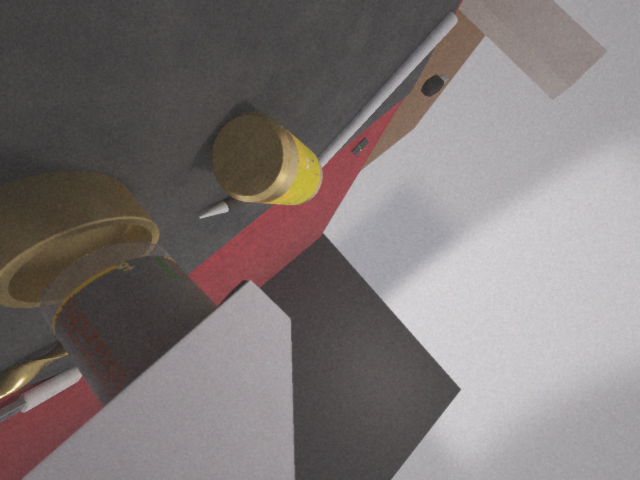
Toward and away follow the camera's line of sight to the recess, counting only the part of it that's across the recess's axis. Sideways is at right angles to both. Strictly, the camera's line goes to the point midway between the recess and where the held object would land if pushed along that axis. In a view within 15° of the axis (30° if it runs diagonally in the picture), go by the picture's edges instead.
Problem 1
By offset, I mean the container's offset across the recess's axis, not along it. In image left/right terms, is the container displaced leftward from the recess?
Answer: No
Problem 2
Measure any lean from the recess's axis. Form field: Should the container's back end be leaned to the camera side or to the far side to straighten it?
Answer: The back end should be leaned 15° to the far side.
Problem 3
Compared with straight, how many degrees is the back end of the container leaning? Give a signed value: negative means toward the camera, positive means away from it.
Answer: -15°
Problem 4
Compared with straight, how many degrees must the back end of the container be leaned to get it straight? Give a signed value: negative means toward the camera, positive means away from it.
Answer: +15°
